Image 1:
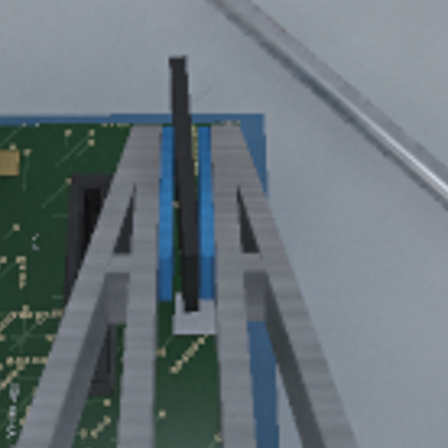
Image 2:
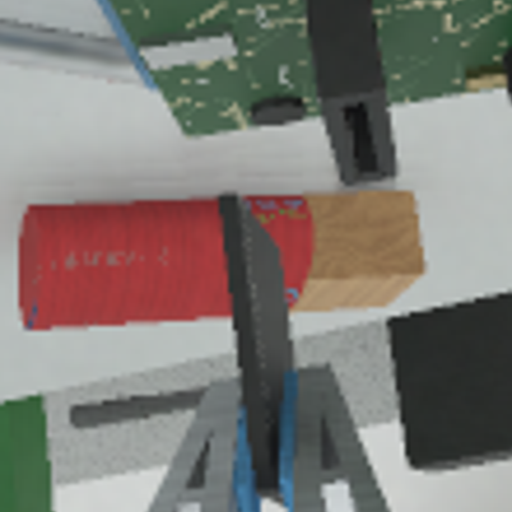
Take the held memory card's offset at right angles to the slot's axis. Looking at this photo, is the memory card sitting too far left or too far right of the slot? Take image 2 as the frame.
It's sitting too far left.

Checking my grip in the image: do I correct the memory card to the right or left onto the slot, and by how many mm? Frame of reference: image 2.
Right, 13.5 mm

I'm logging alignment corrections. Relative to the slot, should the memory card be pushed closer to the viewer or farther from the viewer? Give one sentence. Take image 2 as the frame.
It should be pushed closer to the viewer.
